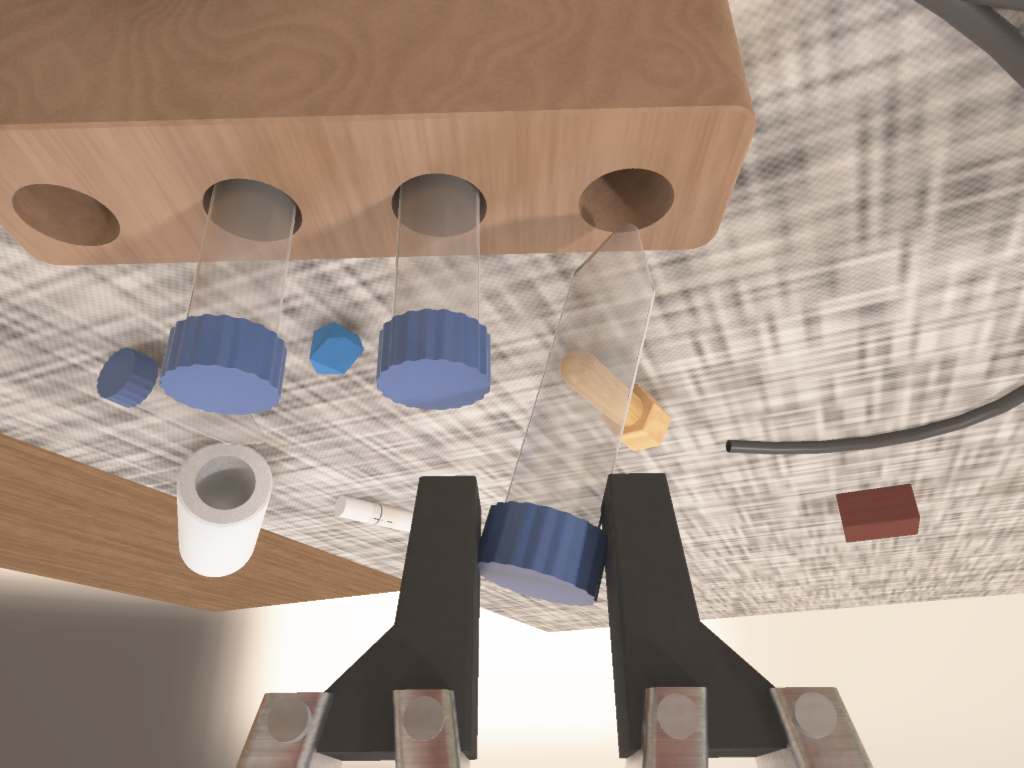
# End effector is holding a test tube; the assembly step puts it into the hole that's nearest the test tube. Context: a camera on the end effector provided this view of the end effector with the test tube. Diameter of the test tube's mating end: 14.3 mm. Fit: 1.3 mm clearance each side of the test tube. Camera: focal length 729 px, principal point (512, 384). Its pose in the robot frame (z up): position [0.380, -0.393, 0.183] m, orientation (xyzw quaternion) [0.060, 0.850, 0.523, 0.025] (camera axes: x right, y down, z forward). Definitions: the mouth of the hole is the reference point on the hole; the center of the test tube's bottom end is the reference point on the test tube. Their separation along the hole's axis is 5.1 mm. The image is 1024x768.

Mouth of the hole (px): (626, 202)
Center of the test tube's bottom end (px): (628, 229)
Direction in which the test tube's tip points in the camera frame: [0.27, -0.86, 0.43]
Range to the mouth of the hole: 13.5 cm
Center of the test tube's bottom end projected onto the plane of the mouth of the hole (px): (625, 207)
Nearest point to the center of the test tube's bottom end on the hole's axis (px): (628, 225)
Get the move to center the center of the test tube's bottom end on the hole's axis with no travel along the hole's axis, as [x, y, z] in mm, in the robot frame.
[-0.1, -1.3, 0.0]
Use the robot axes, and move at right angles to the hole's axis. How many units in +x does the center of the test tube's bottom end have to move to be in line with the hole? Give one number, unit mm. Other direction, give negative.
0
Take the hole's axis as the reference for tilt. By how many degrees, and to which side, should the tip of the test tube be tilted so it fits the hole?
17° to the left
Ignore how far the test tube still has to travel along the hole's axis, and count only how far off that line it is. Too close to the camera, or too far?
Too far.
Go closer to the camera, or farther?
Closer.
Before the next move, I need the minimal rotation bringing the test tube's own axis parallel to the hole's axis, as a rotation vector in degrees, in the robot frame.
[-2, -17, 0]
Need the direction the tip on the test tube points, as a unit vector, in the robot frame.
[-0.29, 0.04, -0.96]
